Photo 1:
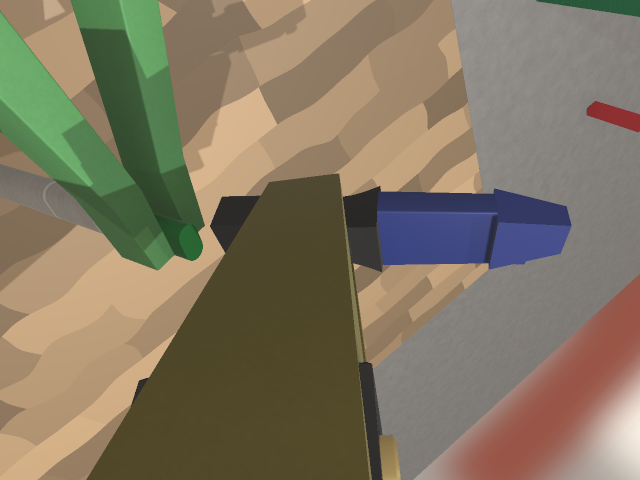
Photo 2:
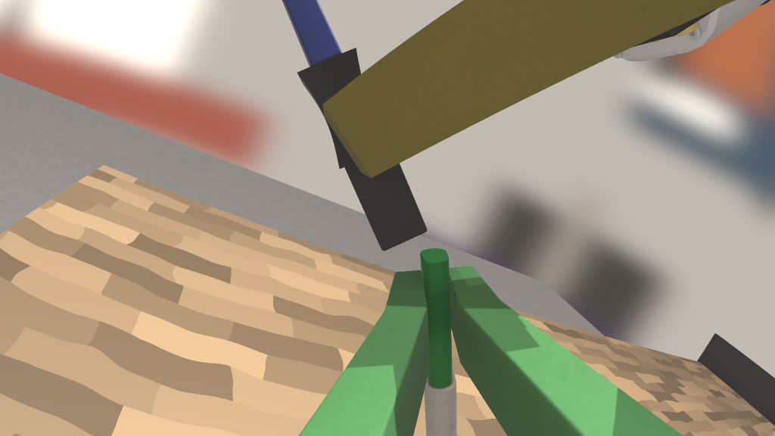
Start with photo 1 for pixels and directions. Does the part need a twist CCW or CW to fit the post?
It needs a 9° twist CW.
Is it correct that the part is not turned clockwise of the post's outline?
Yes
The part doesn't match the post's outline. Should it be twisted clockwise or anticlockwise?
clockwise
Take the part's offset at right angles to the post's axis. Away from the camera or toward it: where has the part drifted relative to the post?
Away from it
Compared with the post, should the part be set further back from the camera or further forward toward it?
Further forward
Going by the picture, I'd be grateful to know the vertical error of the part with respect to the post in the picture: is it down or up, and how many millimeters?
Up, 5.8 mm
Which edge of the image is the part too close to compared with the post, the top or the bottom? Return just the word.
top
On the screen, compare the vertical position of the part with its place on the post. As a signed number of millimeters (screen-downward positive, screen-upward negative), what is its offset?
-5.8 mm
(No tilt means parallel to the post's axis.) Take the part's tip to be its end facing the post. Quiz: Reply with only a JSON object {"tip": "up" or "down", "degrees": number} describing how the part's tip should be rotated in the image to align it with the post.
{"tip": "up", "degrees": 15}
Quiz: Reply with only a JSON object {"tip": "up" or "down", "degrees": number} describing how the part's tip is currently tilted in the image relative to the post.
{"tip": "down", "degrees": 15}
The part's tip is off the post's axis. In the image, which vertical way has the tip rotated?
Down
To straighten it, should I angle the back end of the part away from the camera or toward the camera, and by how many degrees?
Toward the camera, 11 degrees
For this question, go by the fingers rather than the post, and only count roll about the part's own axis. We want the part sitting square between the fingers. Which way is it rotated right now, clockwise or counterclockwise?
Right now it's rotated counterclockwise, by 5°.
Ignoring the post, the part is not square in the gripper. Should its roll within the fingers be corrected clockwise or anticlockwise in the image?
Clockwise
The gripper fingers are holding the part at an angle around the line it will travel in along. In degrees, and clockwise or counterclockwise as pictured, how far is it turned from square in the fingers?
5 degrees, counterclockwise
